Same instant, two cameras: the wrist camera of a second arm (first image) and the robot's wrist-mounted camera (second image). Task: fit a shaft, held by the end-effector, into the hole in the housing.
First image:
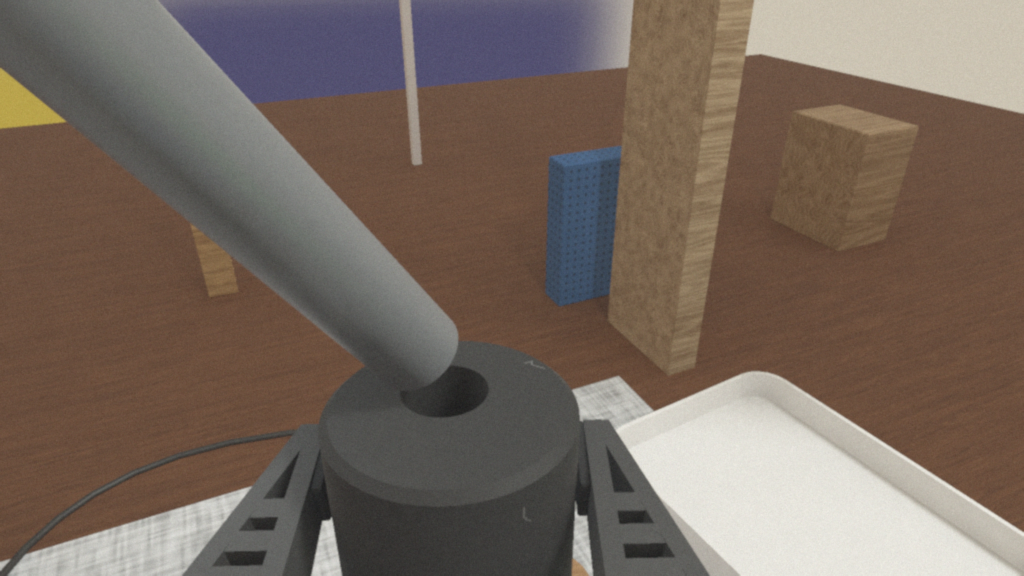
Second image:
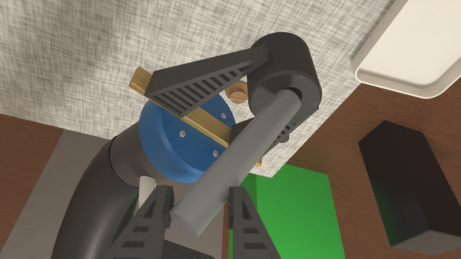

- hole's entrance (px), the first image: [444, 390]
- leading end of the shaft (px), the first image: [418, 350]
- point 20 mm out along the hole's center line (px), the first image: [438, 290]
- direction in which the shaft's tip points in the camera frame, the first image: [0.40, 0.55, 0.73]
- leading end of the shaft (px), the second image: [288, 100]
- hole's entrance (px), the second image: [289, 97]
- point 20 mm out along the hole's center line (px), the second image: [293, 121]
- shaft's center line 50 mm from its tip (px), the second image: [239, 158]
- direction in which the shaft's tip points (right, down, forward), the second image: [0.57, -0.60, 0.56]
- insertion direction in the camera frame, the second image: [0.00, -0.74, 0.67]
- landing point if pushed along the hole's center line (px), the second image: [286, 92]
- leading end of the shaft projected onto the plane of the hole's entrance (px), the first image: [421, 386]

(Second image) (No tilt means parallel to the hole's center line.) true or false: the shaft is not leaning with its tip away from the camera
false

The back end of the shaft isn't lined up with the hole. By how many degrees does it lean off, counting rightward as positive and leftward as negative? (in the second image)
-33°

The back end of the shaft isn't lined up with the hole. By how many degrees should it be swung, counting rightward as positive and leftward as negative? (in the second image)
+33°

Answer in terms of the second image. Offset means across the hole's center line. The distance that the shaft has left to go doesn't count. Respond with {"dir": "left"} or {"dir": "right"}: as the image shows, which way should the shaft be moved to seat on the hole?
{"dir": "right"}

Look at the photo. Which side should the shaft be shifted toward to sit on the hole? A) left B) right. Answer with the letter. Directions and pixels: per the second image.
B

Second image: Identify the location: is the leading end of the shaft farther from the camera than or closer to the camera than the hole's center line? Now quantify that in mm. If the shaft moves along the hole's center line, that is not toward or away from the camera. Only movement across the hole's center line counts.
closer, 4 mm

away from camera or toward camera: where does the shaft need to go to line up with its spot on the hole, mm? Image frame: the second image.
away from camera, 4 mm

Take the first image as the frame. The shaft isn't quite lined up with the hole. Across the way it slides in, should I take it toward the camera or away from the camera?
toward

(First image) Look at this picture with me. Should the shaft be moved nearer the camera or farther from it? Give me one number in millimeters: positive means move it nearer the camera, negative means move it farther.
+2 mm
